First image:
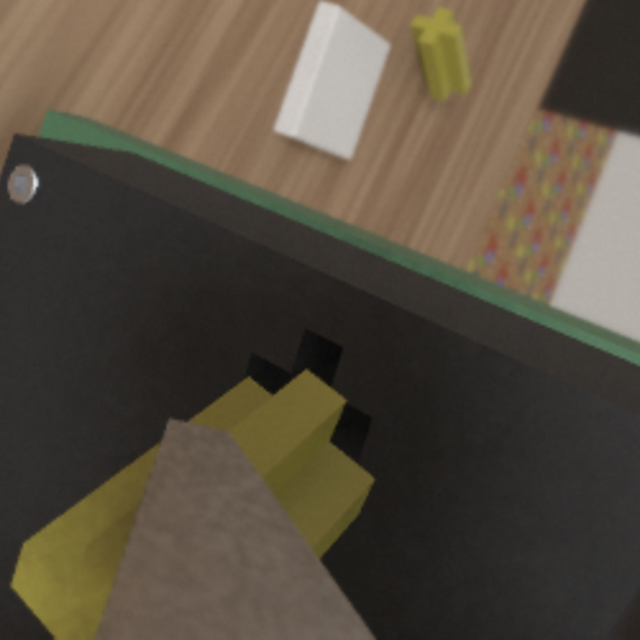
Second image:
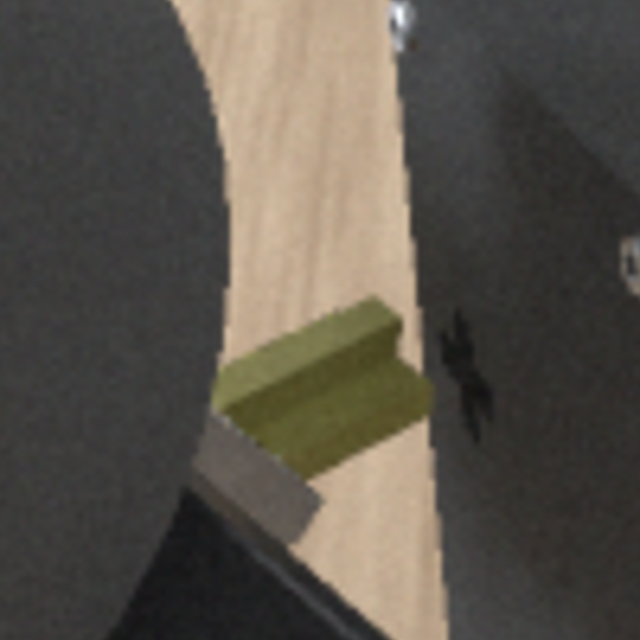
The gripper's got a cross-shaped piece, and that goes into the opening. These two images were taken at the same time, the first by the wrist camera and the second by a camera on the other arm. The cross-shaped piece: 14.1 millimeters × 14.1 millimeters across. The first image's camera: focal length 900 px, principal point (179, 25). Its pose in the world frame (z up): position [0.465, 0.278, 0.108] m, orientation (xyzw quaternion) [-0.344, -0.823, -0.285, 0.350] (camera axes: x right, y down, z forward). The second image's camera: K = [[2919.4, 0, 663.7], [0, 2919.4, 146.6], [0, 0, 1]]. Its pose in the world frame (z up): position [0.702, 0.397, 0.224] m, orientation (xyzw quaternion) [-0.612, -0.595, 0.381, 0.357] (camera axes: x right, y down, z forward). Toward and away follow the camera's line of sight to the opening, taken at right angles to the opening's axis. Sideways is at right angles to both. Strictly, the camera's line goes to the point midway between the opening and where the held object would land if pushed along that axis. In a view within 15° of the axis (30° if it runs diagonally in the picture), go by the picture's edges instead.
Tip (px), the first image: (301, 443)
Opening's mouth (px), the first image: (302, 405)
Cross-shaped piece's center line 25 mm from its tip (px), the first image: (117, 611)
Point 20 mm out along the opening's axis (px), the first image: (197, 435)
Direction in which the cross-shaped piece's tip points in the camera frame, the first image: [0.62, -0.11, 0.77]
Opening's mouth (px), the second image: (466, 376)
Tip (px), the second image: (384, 362)
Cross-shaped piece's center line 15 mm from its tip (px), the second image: (262, 423)
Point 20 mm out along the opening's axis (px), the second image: (276, 430)
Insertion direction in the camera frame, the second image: [0.90, -0.23, 0.37]
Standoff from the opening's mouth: 9 mm
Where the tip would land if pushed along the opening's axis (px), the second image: (464, 340)
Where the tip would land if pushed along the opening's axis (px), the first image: (339, 429)
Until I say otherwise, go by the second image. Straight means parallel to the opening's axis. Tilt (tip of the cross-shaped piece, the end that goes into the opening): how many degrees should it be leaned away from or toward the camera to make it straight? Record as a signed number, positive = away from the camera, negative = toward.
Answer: -16.5°
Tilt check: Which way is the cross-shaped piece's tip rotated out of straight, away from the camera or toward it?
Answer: The tip is rotated 16.5° away from the camera.
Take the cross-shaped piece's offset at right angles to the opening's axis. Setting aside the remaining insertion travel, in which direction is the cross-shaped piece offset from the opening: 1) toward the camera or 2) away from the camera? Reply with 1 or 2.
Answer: 1
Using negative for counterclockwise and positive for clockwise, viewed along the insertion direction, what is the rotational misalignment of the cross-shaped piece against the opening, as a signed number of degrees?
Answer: +11.8°
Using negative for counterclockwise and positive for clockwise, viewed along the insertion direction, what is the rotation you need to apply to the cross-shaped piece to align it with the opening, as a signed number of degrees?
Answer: -11.8°
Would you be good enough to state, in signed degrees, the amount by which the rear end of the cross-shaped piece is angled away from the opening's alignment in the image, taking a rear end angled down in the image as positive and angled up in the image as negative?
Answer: +9.9°
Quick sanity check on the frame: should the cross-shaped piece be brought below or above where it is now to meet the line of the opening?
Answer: Below
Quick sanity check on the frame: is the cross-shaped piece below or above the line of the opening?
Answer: Above
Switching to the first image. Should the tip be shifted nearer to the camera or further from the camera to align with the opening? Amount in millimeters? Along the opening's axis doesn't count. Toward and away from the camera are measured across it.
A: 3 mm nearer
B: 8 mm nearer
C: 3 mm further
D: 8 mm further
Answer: C
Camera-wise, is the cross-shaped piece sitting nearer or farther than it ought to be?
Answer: nearer
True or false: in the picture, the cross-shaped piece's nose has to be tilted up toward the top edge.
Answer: False
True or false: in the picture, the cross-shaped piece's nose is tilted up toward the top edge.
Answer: True
